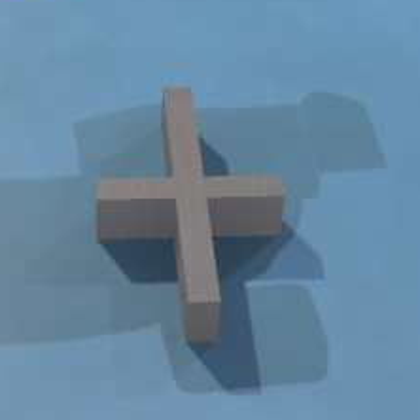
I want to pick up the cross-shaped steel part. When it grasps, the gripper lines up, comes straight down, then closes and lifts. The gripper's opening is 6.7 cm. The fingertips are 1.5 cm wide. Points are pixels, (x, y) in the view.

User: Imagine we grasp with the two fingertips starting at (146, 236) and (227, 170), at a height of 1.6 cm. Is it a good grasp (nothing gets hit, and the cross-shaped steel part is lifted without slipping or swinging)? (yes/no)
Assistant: yes
